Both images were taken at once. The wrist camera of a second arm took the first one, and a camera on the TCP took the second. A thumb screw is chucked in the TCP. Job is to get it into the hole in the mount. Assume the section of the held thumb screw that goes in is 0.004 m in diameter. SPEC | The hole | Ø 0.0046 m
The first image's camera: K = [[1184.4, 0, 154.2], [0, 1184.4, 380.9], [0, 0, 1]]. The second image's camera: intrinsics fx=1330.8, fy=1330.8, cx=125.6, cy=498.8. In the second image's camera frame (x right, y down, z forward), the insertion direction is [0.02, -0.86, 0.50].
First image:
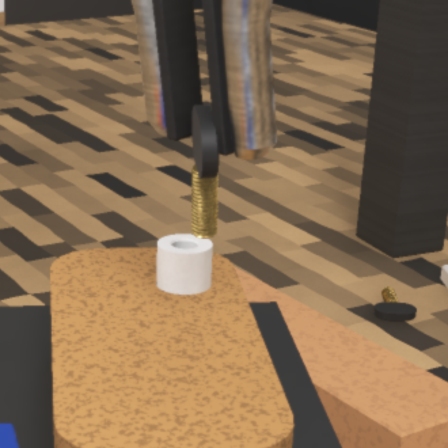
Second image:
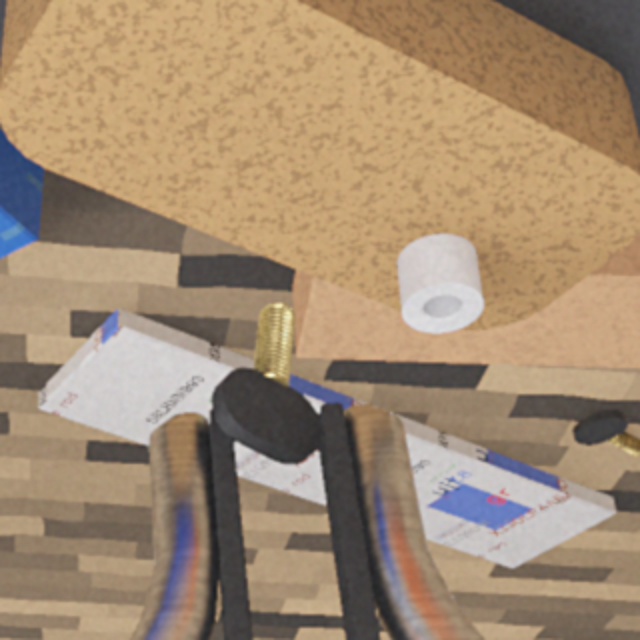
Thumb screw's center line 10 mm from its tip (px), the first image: [204, 172]
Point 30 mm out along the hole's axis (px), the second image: [468, 524]
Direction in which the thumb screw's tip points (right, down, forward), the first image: [0.02, 0.80, 0.60]
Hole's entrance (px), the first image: [184, 243]
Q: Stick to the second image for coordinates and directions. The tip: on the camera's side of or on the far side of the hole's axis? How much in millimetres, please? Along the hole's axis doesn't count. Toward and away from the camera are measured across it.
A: 16.2 mm to the camera's side
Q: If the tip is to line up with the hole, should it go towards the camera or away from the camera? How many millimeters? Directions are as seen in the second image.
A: 16.2 mm away
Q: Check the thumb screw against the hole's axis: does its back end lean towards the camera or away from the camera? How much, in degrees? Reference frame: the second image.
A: 8° towards
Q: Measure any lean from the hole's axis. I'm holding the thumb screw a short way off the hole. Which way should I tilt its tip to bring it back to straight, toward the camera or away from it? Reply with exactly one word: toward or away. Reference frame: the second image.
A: toward
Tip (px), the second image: [277, 315]
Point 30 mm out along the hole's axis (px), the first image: [190, 69]
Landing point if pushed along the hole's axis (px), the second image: [274, 238]
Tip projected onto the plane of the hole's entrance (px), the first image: [201, 299]
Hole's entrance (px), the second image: [442, 308]
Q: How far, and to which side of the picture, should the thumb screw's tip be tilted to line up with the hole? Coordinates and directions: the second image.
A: 5° to the left
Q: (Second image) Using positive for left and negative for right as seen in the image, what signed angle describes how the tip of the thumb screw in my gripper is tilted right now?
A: -5°
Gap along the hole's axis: 11.0 mm
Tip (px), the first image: [204, 232]
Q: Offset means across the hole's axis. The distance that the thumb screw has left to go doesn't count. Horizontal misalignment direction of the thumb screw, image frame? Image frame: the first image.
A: right
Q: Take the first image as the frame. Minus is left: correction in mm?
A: -3.1 mm
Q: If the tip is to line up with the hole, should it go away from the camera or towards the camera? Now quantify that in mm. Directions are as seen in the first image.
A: 24.6 mm away
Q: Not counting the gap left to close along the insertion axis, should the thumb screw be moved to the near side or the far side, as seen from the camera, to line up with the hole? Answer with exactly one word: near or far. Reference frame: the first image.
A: far
